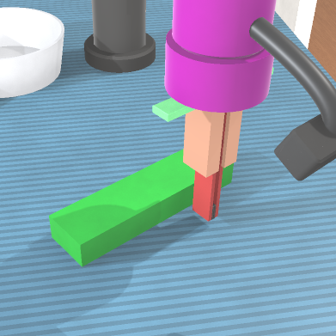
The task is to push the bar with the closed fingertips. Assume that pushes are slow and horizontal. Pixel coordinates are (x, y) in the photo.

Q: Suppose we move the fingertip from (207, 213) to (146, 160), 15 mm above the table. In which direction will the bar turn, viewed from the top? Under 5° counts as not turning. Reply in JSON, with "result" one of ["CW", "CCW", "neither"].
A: {"result": "CCW"}
